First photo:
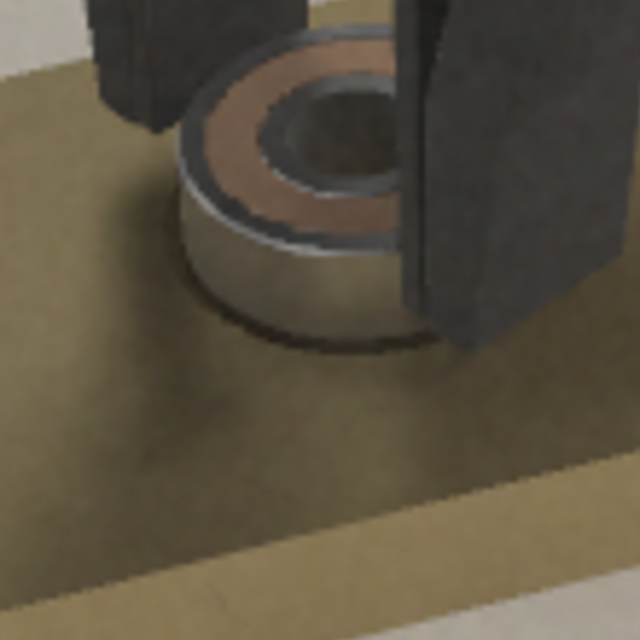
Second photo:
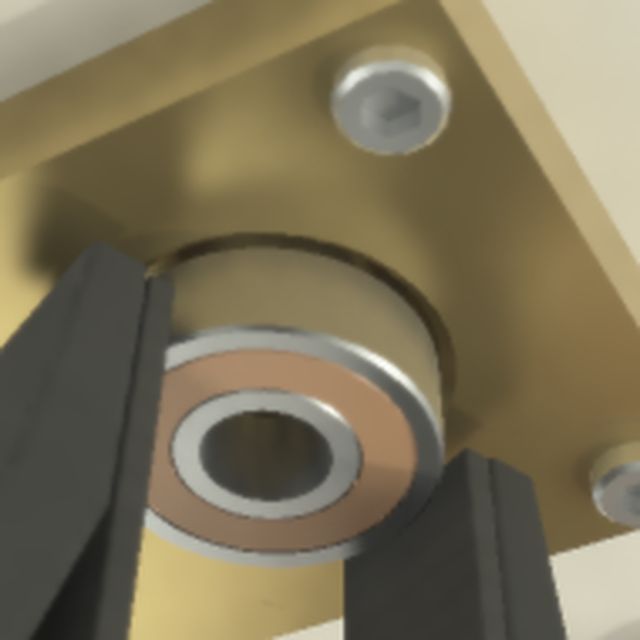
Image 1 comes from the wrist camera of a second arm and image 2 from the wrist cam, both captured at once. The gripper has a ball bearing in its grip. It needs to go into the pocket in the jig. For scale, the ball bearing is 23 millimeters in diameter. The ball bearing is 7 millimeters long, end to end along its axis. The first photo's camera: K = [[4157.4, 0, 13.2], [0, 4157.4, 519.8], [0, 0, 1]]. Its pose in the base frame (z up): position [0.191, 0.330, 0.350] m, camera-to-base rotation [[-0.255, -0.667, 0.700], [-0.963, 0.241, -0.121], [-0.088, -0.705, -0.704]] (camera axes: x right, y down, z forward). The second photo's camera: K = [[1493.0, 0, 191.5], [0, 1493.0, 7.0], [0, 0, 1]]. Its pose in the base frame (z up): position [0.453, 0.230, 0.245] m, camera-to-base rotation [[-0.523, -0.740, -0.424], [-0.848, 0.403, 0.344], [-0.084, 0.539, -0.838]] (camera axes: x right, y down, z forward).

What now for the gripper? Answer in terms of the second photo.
It's lined up and straight, so guide it straight in.
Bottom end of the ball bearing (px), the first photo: (359, 219)
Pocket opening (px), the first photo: (359, 221)
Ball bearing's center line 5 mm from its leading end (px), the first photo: (357, 160)
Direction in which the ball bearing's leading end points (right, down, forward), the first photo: [0.09, 0.71, 0.70]
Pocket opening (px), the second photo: (270, 372)
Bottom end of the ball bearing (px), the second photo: (270, 373)
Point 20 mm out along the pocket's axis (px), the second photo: (256, 628)
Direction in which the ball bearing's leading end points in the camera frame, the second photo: [0.08, -0.54, 0.84]
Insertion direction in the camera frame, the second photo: [0.08, -0.54, 0.84]
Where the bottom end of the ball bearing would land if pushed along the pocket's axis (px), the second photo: (270, 372)
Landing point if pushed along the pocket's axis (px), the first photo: (359, 221)
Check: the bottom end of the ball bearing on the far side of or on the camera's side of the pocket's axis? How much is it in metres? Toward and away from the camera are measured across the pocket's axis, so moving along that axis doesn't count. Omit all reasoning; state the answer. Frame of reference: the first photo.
0.000 m
